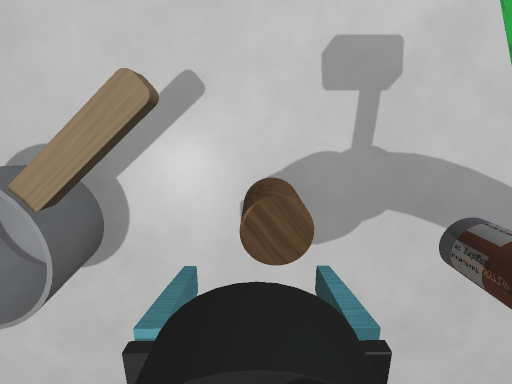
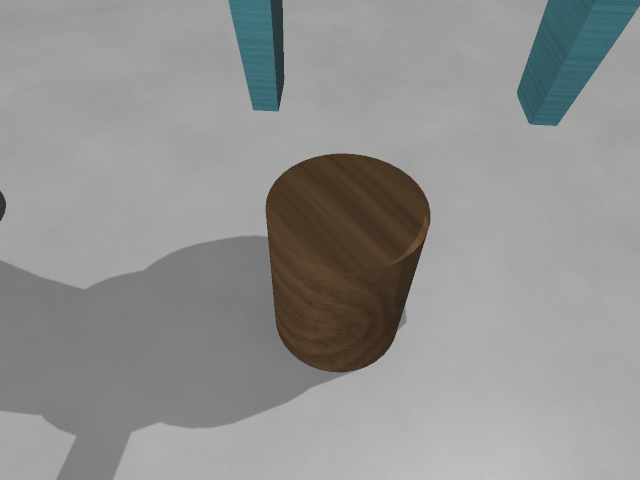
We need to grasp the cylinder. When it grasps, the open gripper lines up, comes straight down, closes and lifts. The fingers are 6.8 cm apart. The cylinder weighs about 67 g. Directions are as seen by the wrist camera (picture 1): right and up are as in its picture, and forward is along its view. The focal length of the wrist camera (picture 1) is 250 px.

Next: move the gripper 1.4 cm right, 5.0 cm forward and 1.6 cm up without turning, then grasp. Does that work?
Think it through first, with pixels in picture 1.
Open fingertips: (230, 235) and (318, 235)
Their height above the table: 3.1 cm
Way in: clear.
The fingers overlap it by 2.9 cm from their tips.
Width at the pads: 4.7 cm
Once gripped, the pads press on it about 10° from head-on.
Weight: about 67 g
Center of mass: (273, 216), 1.6 cm horizontally from the middle of where it's gripped
The pads can hold that.
Answer: Yes.

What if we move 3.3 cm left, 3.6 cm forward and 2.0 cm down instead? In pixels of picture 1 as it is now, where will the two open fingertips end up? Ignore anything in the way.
(162, 289) and (257, 288)

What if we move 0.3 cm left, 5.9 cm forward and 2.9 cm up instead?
(211, 218) and (294, 217)

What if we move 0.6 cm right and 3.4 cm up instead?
(208, 218) and (326, 217)

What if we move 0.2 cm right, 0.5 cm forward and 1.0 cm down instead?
(202, 292) and (316, 291)

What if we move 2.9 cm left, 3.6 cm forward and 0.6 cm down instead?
(169, 269) and (263, 269)

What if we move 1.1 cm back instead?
(193, 286) and (321, 285)

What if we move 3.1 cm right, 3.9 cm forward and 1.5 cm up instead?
(252, 239) and (345, 239)

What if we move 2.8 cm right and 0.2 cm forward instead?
(246, 276) and (362, 276)
